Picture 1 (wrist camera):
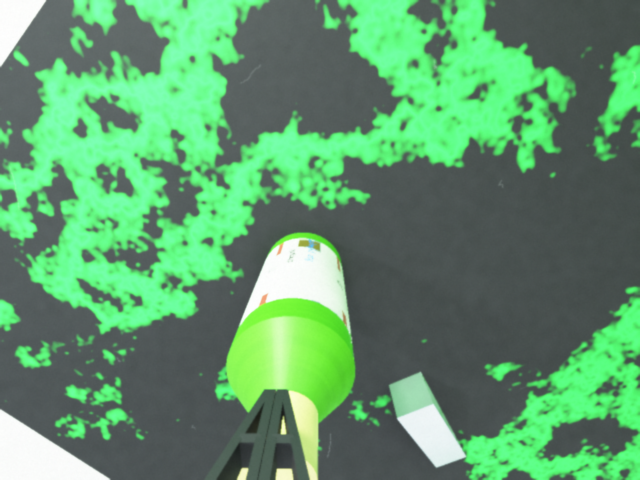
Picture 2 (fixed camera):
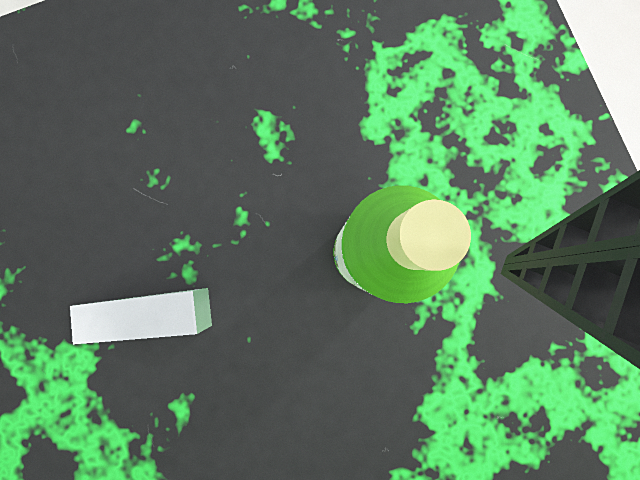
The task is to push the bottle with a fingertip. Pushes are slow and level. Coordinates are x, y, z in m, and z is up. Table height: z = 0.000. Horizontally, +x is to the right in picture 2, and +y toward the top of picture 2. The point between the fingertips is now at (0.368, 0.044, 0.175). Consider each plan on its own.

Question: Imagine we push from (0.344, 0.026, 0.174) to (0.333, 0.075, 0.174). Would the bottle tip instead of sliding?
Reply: Yes.

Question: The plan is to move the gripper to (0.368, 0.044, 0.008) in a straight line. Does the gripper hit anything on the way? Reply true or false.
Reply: true

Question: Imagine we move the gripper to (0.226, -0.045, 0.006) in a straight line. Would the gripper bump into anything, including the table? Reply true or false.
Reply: true
